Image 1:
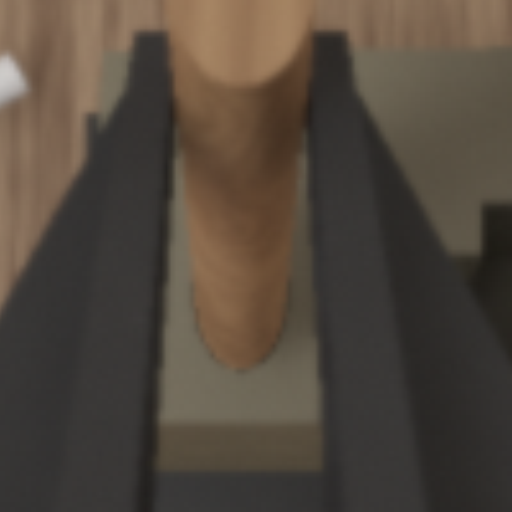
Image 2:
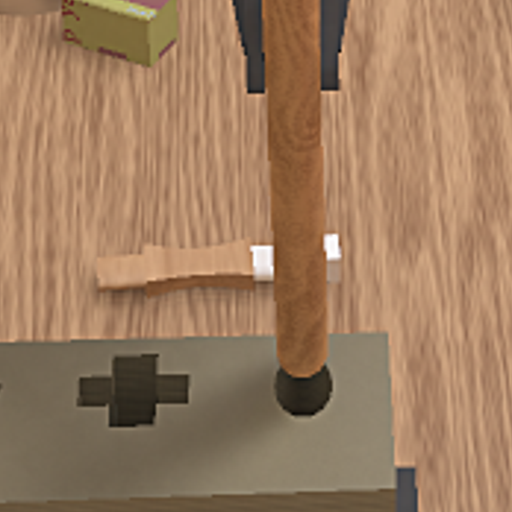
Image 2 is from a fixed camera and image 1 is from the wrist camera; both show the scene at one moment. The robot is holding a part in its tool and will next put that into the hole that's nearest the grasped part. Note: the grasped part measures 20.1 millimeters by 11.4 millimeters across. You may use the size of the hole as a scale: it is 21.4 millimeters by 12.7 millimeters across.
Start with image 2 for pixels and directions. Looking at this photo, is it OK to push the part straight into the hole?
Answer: No. Shift the part 2 mm to the near side. Then guide it straight in.

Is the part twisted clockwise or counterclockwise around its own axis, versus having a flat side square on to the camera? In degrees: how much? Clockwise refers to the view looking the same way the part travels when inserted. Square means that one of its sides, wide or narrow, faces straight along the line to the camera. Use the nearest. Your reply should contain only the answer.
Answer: clockwise, 1°
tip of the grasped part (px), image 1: [240, 292]
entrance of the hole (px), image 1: [240, 291]
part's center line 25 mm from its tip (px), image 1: [240, 242]
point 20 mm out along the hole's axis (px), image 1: [237, 254]
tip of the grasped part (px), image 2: [302, 347]
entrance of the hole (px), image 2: [303, 385]
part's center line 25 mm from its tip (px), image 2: [299, 259]
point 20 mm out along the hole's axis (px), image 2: [303, 316]
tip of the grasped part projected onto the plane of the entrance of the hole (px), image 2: [302, 378]
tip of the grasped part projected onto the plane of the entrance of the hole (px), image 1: [241, 308]
